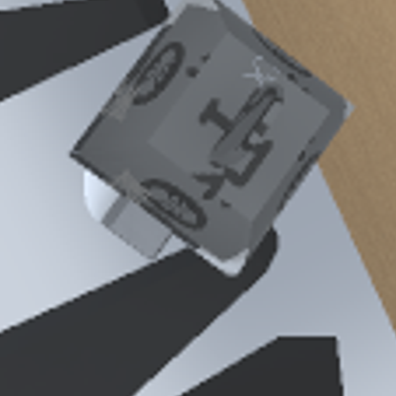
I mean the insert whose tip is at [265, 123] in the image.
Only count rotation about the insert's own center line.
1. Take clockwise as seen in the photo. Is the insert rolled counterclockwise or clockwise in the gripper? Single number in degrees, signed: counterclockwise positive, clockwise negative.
27
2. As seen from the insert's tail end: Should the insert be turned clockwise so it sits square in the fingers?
no
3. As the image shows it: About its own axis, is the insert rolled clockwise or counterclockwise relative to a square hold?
counterclockwise
